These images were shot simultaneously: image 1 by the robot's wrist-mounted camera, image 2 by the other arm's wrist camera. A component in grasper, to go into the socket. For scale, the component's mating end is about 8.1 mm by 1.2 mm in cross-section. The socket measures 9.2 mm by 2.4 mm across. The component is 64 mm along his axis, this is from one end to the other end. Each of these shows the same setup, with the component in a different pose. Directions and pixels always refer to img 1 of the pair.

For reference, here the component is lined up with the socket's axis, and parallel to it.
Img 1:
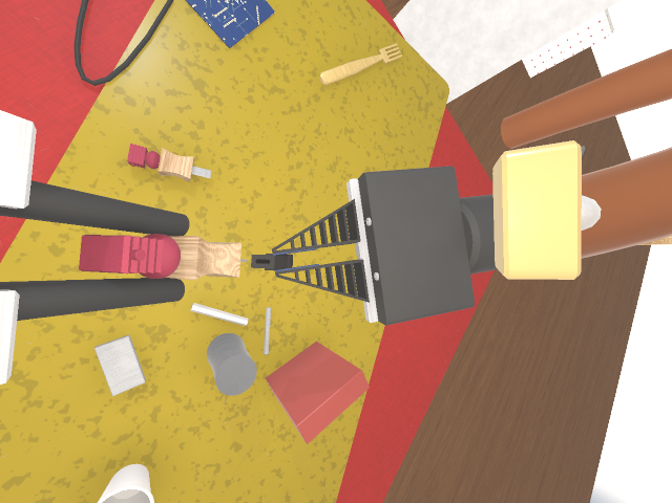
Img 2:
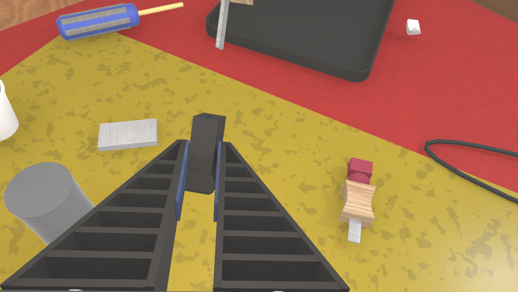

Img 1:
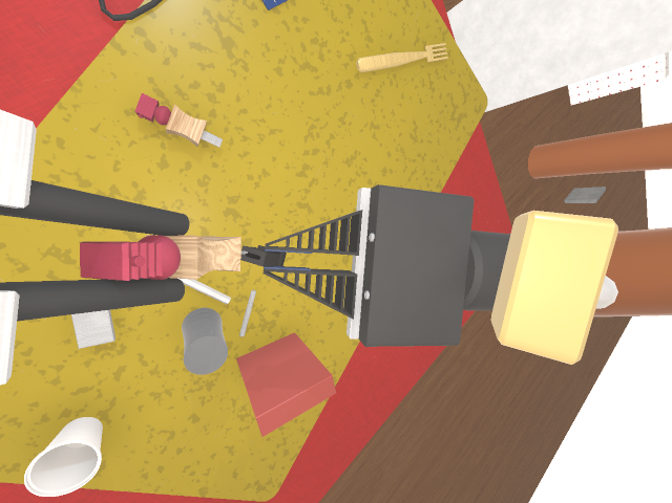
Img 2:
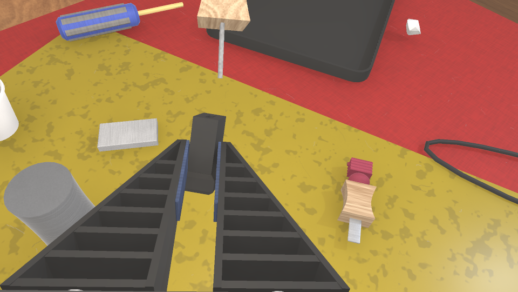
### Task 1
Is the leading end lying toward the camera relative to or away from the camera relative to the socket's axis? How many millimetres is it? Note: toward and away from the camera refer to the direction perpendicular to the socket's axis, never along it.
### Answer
toward, 1 mm
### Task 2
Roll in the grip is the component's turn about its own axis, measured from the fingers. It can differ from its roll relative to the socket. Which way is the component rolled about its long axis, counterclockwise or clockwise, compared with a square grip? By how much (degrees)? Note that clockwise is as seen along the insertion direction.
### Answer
0°
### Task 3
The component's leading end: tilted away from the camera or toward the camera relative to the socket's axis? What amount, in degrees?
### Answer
toward, 1°
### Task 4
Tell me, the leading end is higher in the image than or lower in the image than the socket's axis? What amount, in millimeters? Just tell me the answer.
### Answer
higher, 1 mm
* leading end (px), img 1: (240, 252)
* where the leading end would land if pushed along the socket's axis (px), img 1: (254, 253)

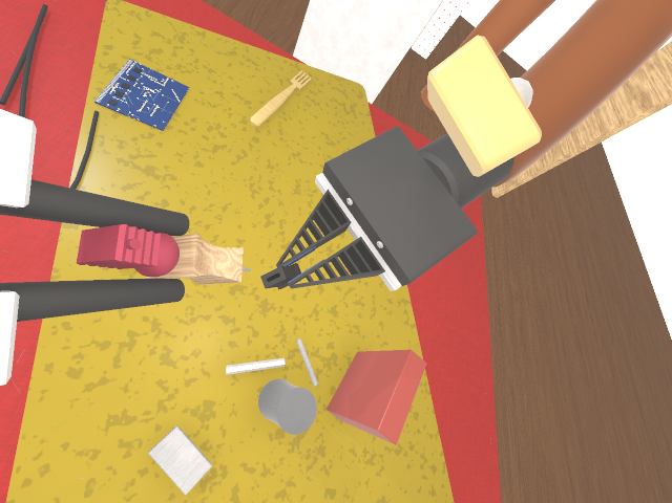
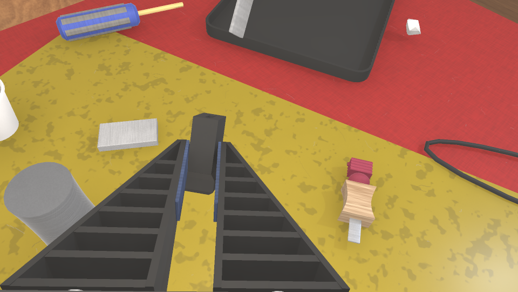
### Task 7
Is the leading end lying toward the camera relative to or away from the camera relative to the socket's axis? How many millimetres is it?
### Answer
away, 2 mm
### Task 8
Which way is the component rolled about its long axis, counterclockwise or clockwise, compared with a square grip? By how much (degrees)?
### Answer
counterclockwise, 6°
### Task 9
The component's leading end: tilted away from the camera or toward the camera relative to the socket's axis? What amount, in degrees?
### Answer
toward, 3°
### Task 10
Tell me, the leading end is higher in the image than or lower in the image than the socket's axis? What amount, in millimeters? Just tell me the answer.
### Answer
higher, 4 mm
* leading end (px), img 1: (244, 270)
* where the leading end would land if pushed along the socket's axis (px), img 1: (270, 269)

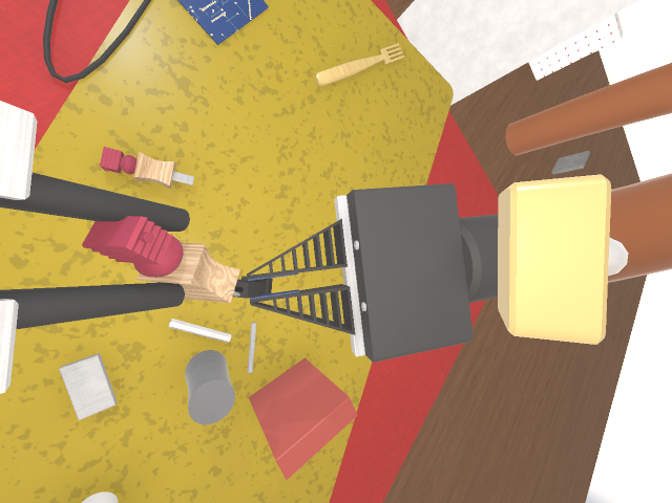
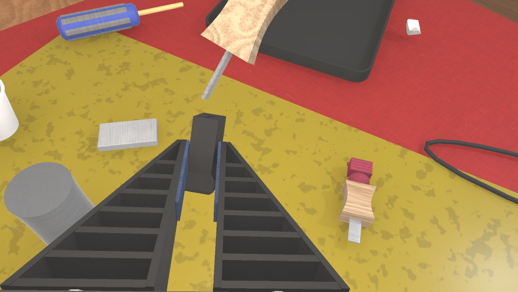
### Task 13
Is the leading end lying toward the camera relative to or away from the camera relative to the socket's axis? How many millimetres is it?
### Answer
toward, 3 mm
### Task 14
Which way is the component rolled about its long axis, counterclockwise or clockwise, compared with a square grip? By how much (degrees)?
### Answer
clockwise, 1°
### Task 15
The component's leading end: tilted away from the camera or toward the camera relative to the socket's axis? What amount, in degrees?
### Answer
away, 6°
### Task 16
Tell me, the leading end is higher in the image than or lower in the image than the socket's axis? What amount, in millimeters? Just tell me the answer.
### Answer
lower, 2 mm
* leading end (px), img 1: (233, 294)
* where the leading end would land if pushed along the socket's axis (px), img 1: (240, 293)

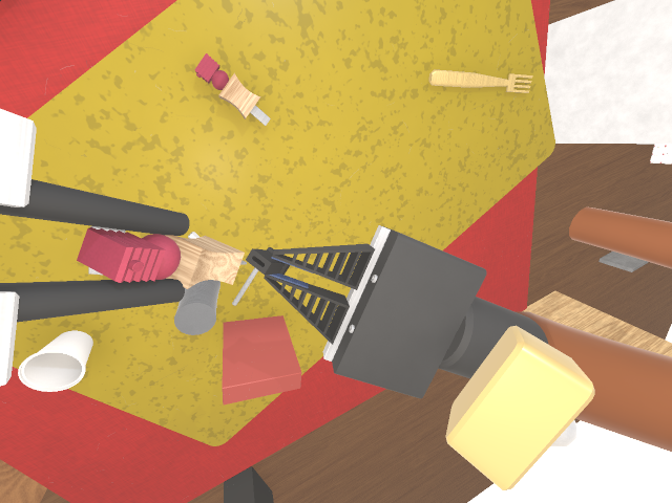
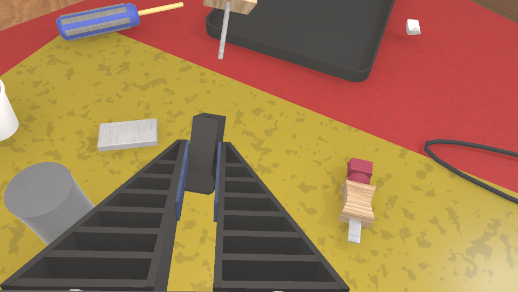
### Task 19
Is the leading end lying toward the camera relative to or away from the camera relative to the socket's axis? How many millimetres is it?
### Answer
toward, 1 mm
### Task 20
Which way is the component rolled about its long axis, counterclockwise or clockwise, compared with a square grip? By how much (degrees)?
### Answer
clockwise, 19°
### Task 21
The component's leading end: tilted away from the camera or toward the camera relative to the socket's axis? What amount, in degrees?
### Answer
away, 1°
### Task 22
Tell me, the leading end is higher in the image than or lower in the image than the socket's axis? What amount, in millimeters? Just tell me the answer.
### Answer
0 mm
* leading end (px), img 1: (240, 260)
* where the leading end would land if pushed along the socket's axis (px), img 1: (260, 261)
